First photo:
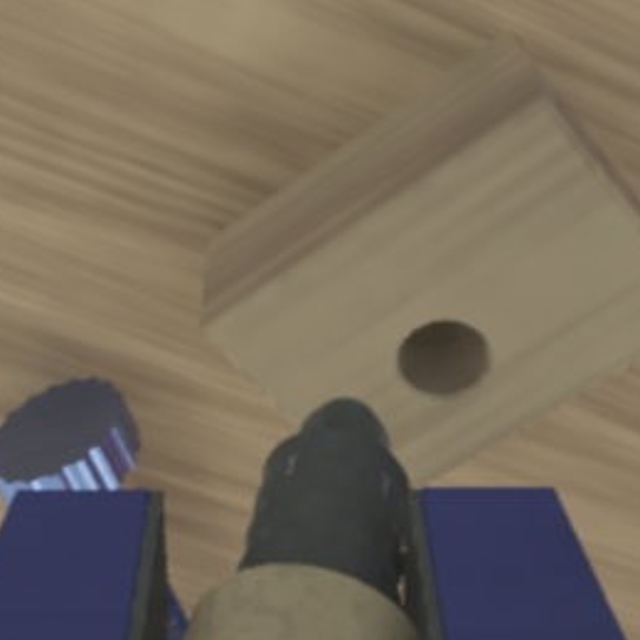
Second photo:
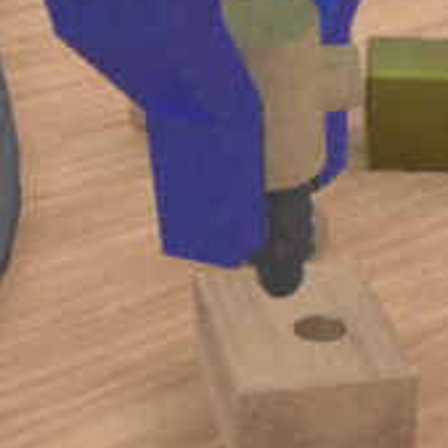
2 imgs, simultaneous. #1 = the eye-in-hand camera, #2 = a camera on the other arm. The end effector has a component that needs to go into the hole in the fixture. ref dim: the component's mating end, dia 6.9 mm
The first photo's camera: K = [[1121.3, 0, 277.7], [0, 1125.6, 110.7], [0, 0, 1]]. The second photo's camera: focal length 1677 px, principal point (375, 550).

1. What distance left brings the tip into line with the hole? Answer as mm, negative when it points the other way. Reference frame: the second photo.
-5.6
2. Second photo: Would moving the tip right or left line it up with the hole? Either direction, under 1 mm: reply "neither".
Right
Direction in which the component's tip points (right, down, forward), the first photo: [0.17, -0.41, 0.89]
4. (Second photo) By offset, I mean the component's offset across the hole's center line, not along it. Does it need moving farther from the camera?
Yes.
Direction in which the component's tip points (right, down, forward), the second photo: [0.02, 0.69, 0.73]
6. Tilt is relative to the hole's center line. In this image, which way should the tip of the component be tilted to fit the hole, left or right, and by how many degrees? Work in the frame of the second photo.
Left, 4.3 degrees
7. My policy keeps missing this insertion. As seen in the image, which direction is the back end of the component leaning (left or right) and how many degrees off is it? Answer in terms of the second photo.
Left, 4.3 degrees
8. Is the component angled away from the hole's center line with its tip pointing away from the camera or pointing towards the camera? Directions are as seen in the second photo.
Away
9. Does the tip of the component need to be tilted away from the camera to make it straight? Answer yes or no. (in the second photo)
no
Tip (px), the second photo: (281, 287)
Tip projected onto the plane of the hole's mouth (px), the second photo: (280, 351)
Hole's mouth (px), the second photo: (319, 327)
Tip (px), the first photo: (347, 422)
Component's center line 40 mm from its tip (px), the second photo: (260, 24)
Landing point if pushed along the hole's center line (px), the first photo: (340, 340)
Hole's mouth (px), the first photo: (443, 360)
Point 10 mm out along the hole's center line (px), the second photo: (321, 266)
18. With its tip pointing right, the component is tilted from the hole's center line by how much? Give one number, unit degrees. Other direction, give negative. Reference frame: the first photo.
+9.9
